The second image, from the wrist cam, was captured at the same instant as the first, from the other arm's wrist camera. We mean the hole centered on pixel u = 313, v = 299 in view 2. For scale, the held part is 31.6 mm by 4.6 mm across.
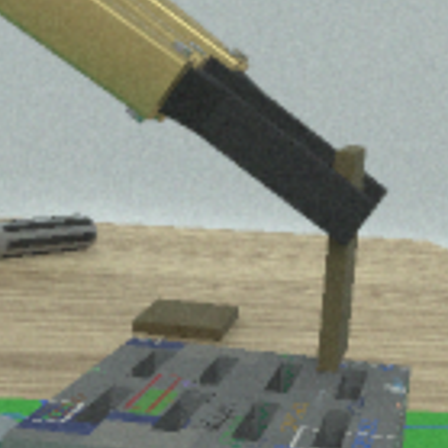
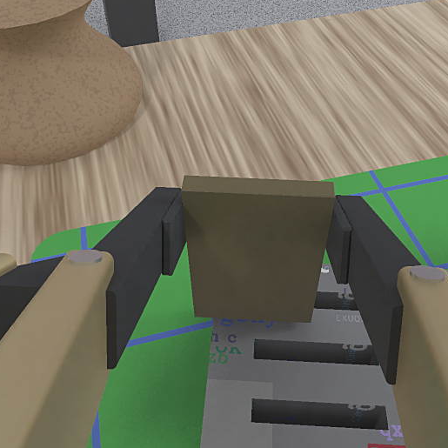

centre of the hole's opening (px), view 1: [351, 384]
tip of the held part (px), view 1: [332, 359]
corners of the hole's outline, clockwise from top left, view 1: [345, 369], [368, 371], [357, 401], [332, 398]
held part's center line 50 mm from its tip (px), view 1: [351, 151]
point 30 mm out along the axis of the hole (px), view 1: [363, 255]
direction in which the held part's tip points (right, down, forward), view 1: [-0.08, 0.97, 0.21]
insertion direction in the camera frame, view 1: [-0.08, 0.97, 0.21]
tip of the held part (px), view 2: [252, 312]
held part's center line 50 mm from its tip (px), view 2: [258, 187]
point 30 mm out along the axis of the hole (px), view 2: [325, 233]
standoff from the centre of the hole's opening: 1.9 mm
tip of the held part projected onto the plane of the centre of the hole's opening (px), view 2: [252, 316]
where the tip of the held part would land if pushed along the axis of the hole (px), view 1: [332, 367]
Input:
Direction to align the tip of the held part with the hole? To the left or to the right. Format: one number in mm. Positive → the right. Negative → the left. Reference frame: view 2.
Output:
16.2
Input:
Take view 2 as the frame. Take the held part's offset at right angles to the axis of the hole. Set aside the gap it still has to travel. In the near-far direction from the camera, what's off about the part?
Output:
It's too near the camera.
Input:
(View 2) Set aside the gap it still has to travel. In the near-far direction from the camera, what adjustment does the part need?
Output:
Move it farther from the camera.
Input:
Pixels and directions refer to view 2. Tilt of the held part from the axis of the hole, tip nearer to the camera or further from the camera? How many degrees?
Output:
0.0°
